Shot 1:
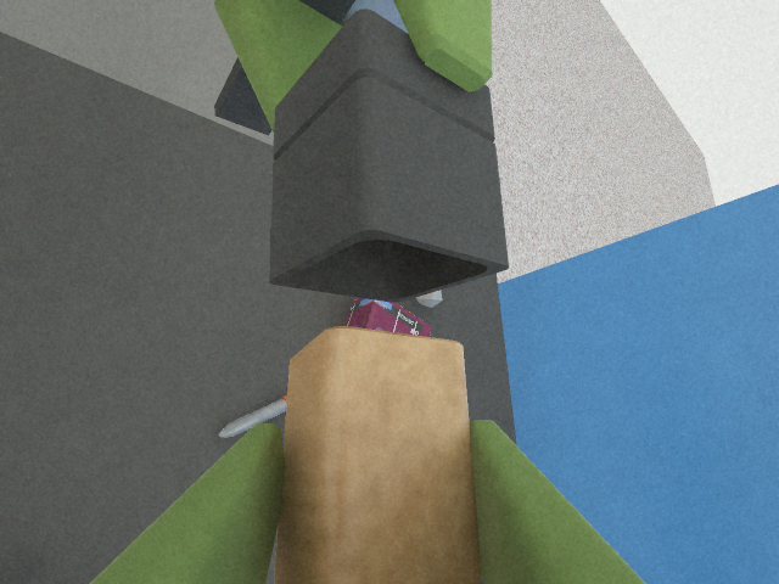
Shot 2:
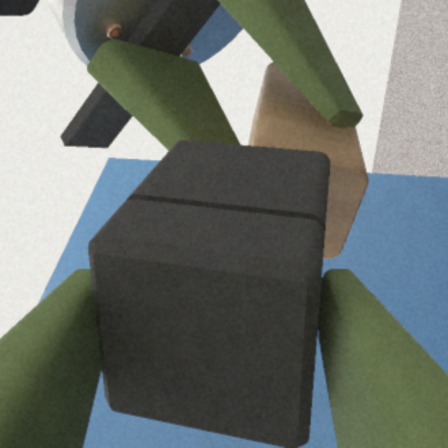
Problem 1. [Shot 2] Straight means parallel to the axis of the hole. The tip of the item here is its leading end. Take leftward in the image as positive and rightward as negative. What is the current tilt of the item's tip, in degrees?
-7°

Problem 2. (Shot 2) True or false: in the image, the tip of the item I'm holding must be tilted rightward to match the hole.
False

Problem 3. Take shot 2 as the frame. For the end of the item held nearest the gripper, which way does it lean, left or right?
left

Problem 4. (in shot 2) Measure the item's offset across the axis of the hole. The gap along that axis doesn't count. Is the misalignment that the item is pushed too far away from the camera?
Yes

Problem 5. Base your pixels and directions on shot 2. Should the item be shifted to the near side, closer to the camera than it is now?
Yes

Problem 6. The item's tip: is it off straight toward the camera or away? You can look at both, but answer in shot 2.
Away, by 5°.

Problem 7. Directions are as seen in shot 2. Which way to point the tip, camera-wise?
Toward the camera.

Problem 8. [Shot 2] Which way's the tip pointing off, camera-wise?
Away from the camera.

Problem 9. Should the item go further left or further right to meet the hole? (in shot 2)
left
